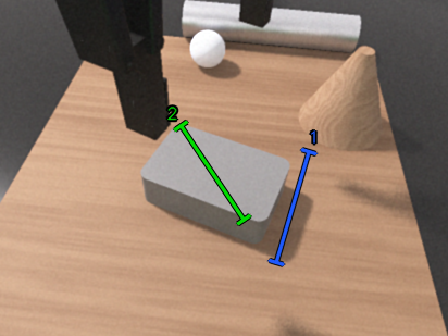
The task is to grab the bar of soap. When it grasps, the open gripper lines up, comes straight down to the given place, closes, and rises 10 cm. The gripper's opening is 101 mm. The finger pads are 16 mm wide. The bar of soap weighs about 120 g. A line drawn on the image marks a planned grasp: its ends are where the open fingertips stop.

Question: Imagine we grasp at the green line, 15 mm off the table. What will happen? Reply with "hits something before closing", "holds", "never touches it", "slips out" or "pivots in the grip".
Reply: hits something before closing
